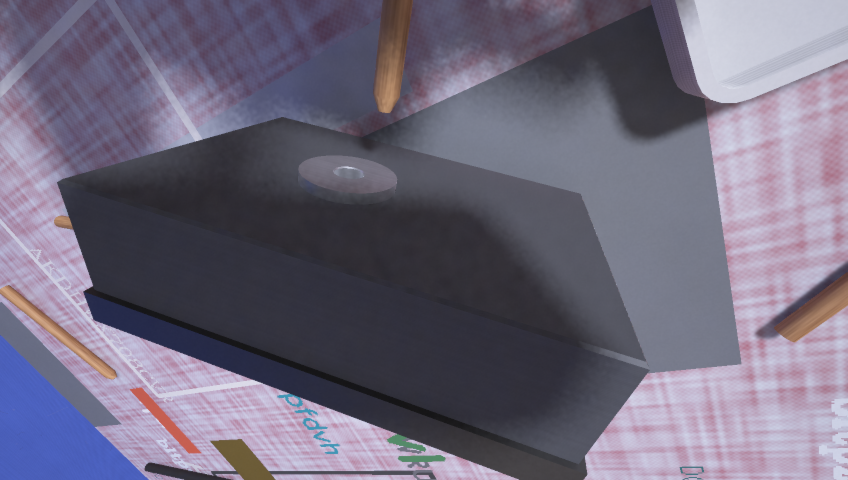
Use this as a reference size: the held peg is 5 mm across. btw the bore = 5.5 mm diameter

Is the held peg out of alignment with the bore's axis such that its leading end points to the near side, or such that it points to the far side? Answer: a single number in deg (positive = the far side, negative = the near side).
-1

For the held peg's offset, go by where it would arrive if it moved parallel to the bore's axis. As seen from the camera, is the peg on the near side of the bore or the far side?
far

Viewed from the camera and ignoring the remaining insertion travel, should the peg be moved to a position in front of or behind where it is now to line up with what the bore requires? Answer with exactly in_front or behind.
in_front
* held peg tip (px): [384, 111]
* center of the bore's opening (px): [349, 172]
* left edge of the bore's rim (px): [334, 170]
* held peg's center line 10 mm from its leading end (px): [391, 53]
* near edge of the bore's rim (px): [348, 178]
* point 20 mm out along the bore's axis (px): [359, 55]
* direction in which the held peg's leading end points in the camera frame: [-0.17, 0.86, 0.49]
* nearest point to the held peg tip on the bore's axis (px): [354, 114]
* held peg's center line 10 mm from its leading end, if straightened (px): [391, 53]
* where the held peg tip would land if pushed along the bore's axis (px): [377, 164]
